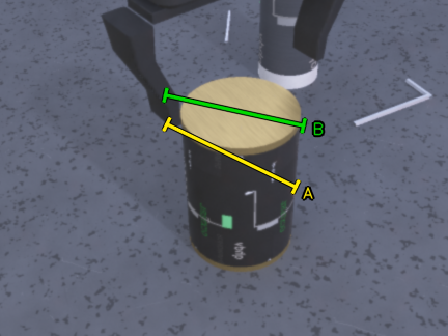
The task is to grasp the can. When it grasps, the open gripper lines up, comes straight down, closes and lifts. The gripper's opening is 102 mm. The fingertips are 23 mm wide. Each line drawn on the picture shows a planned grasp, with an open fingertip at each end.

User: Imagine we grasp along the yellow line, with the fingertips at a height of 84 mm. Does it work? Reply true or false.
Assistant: true
